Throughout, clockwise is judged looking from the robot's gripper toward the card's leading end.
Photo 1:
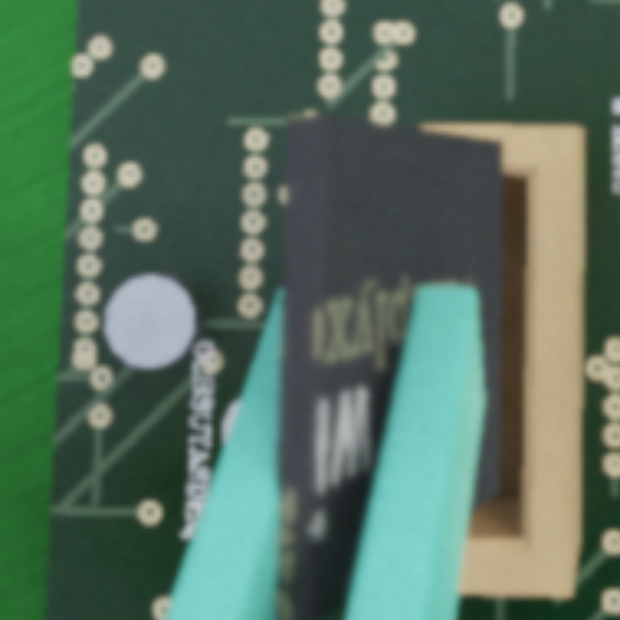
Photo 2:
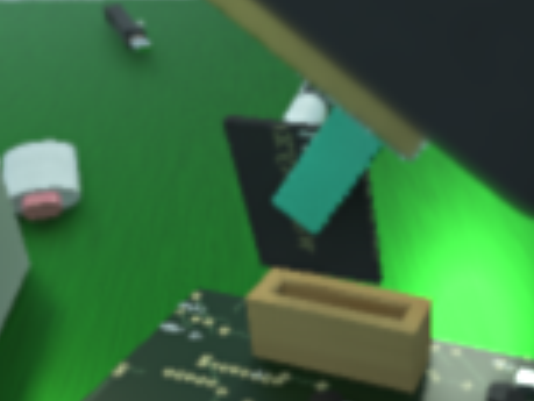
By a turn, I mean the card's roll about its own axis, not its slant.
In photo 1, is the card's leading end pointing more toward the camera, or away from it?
Away
